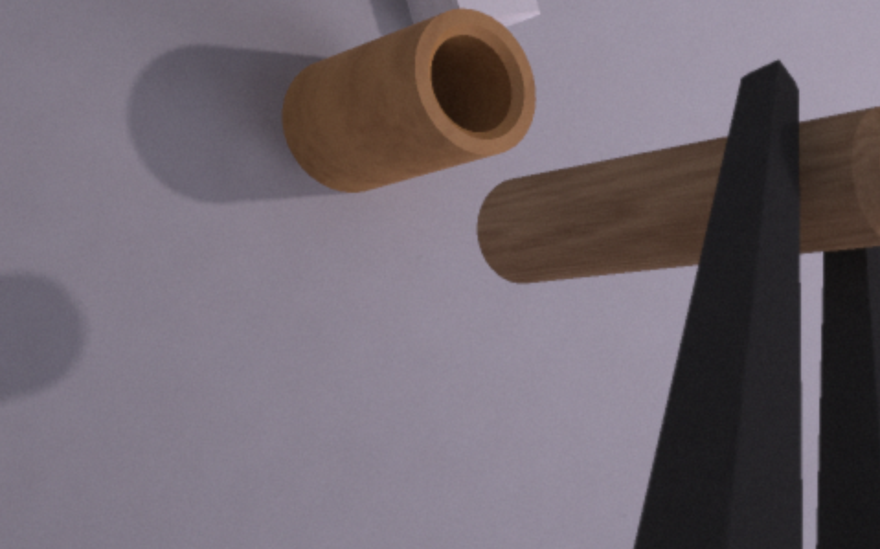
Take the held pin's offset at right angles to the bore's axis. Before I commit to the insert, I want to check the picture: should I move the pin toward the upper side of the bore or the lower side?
Move it toward the upper side in the picture.
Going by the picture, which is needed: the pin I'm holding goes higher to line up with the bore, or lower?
higher
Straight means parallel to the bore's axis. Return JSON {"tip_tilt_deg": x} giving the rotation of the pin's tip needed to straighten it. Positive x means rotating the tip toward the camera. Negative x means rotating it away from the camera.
{"tip_tilt_deg": 5}
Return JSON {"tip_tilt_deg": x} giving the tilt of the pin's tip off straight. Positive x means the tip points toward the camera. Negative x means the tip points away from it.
{"tip_tilt_deg": -5}
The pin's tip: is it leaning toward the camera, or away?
away
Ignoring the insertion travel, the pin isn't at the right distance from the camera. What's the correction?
Move it farther from the camera.
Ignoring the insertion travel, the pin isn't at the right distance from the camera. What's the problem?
It's too close to the camera.
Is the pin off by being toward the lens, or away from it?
Toward the lens, 16.8 mm.
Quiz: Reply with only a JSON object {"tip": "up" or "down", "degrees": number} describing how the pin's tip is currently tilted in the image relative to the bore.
{"tip": "up", "degrees": 2}
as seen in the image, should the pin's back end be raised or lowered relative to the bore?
it should be raised.
